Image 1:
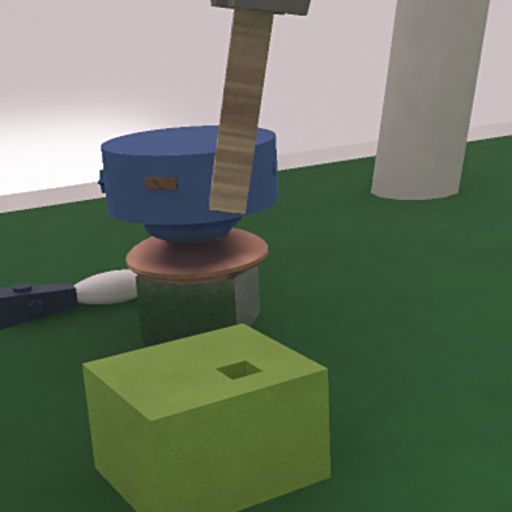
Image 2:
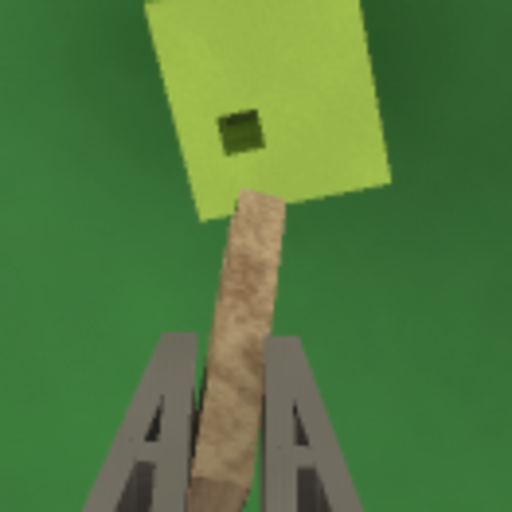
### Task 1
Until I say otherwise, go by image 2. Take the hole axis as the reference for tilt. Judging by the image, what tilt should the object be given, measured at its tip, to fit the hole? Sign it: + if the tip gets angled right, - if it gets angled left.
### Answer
-5°
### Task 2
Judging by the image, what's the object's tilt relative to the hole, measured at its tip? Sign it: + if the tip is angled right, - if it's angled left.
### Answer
5°
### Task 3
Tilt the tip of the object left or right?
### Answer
Left
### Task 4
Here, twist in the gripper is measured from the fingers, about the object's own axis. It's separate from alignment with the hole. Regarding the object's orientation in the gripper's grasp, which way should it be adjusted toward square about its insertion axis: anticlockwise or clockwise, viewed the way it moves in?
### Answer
Anticlockwise
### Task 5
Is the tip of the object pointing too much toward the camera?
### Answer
Yes
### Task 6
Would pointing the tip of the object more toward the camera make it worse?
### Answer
Yes
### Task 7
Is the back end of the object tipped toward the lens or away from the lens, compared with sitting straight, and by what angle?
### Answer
Away from the lens, 10°
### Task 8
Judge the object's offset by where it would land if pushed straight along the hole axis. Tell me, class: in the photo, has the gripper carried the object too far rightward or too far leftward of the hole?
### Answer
It has carried it too far rightward.
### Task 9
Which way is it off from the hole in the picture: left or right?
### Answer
Right
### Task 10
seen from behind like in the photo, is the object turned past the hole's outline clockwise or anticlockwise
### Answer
clockwise
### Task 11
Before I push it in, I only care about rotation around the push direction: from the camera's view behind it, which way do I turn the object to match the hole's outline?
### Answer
Counterclockwise
